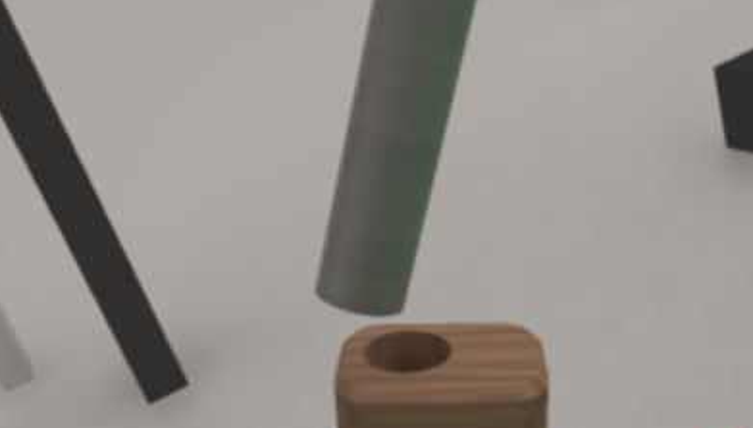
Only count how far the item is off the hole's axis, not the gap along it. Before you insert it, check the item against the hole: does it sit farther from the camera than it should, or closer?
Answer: Closer
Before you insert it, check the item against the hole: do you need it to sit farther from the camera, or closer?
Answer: Farther
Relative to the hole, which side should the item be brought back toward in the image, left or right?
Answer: Right
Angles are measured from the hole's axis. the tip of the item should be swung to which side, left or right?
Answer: right
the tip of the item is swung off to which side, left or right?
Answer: left
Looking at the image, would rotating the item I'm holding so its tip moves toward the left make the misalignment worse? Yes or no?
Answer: Yes
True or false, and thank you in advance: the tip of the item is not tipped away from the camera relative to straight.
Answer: True
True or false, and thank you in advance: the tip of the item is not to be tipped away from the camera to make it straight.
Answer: False
